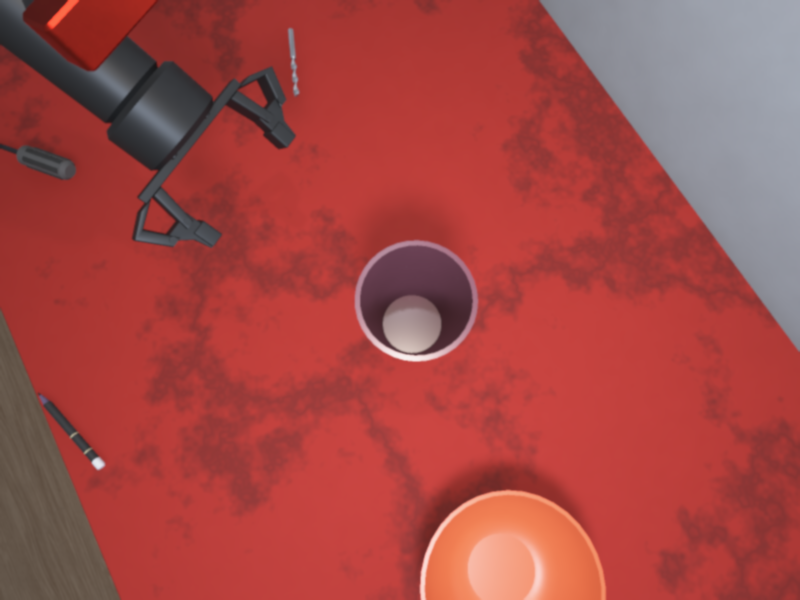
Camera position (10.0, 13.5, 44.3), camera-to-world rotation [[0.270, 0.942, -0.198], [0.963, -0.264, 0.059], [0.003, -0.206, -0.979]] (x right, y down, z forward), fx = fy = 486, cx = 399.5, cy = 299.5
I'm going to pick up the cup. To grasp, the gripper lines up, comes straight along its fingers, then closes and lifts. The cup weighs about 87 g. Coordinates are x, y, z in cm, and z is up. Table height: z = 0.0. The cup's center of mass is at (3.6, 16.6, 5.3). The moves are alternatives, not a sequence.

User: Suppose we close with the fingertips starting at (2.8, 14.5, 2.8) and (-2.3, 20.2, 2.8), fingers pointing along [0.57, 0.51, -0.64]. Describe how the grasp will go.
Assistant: A finger hits the cup on the way in.

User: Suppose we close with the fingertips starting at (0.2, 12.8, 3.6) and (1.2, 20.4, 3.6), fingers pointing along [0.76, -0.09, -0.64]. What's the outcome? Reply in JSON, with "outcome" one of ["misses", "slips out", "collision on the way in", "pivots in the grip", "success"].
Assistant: {"outcome": "slips out"}
